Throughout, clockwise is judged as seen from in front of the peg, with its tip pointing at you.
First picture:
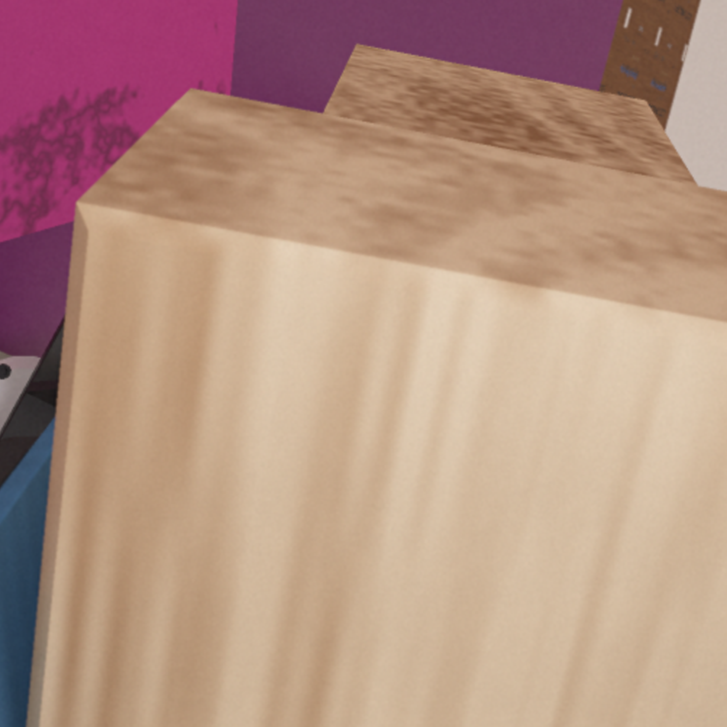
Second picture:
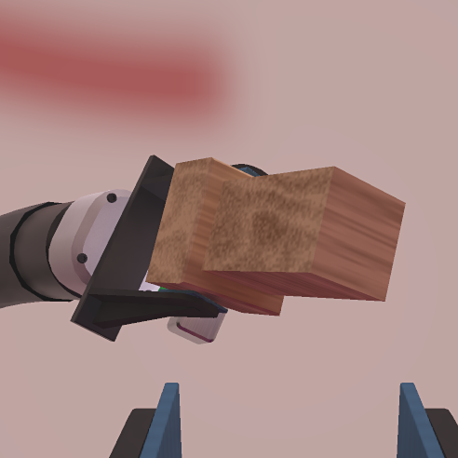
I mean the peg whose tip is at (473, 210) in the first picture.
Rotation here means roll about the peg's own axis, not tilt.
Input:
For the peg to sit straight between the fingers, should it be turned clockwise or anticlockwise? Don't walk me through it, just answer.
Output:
Clockwise
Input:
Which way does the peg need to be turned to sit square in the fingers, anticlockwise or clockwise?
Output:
Clockwise
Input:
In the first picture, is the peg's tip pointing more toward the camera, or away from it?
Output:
Away
